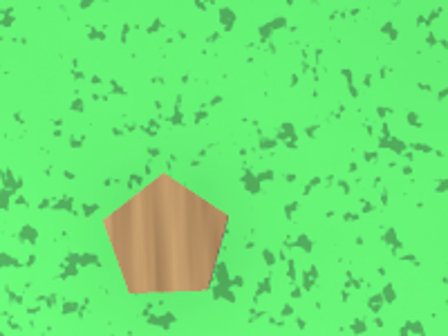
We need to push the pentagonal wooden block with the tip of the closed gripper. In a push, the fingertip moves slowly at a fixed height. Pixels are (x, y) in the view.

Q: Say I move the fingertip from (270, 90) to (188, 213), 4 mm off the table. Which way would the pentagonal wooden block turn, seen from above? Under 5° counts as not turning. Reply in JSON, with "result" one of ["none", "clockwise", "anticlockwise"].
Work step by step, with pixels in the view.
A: In the view, it goes mostly down.
The center of mass is at (168, 239).
The push's line passes through the center of mass.
Pushing down, through the center of mass, slides it with almost no turn.
Answer: {"result": "none"}
